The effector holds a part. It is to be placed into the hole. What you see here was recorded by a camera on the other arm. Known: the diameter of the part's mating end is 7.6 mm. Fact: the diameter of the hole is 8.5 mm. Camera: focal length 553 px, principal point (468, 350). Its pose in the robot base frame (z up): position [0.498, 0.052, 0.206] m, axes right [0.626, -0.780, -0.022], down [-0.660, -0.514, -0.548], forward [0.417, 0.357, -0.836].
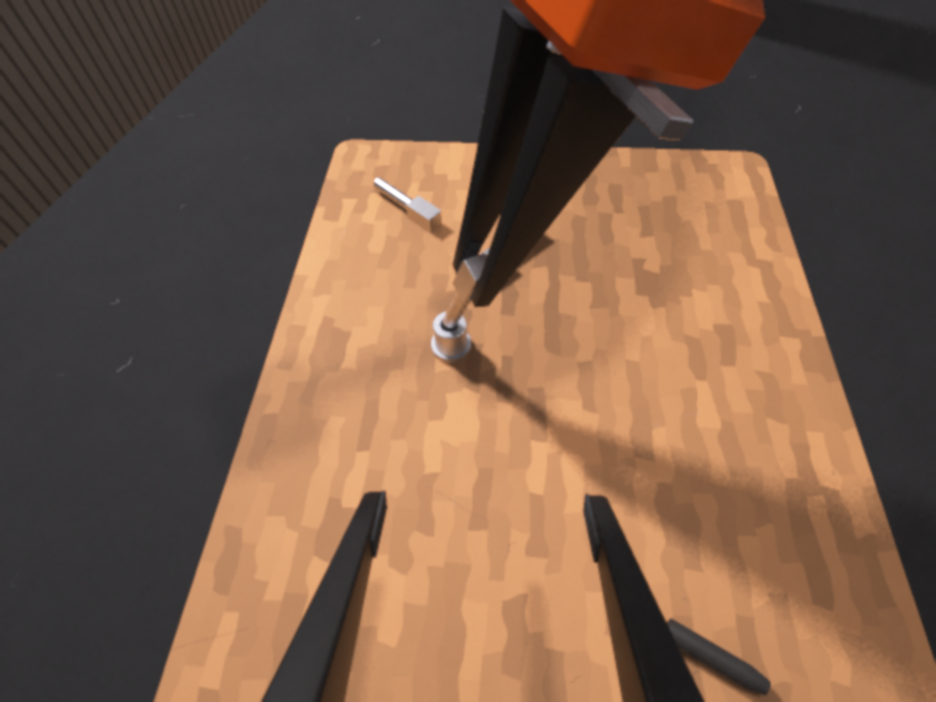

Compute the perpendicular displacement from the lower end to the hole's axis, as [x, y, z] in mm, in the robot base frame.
[0.3, 0.6, 0.0]

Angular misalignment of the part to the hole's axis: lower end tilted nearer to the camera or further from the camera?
further

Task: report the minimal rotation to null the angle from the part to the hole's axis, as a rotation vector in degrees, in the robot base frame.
[-20, -2, 0]

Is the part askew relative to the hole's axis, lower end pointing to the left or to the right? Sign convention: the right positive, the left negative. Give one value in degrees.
-16

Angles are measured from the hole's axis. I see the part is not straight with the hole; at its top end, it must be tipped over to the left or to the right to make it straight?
It must be tipped to the left.

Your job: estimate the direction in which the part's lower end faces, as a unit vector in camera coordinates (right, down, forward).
[-0.27, 0.37, 0.89]

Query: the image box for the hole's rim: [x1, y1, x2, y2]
[441, 317, 458, 331]

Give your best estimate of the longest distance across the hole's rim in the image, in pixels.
17

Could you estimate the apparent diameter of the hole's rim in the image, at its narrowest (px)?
14

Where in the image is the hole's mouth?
(449, 324)

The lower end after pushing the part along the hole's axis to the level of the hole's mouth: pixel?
(450, 325)

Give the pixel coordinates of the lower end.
(449, 321)

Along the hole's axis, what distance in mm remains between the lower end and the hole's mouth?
3 mm

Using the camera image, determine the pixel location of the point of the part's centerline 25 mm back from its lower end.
(462, 298)

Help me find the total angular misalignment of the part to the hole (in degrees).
20
